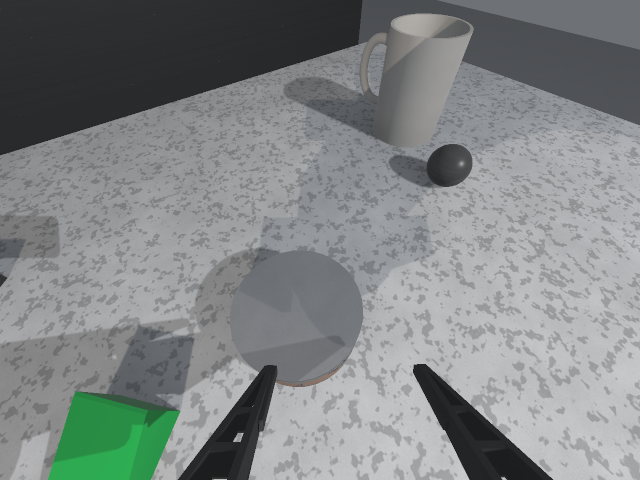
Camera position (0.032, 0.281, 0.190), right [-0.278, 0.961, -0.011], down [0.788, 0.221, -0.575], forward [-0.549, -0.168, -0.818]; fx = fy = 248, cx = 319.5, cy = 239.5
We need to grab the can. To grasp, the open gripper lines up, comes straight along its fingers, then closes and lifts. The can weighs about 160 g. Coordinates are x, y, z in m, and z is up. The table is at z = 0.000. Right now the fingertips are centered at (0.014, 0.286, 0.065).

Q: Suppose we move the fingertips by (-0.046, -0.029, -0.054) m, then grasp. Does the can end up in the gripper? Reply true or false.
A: false

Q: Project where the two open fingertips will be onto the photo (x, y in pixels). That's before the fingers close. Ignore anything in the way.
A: (275, 302) and (357, 301)
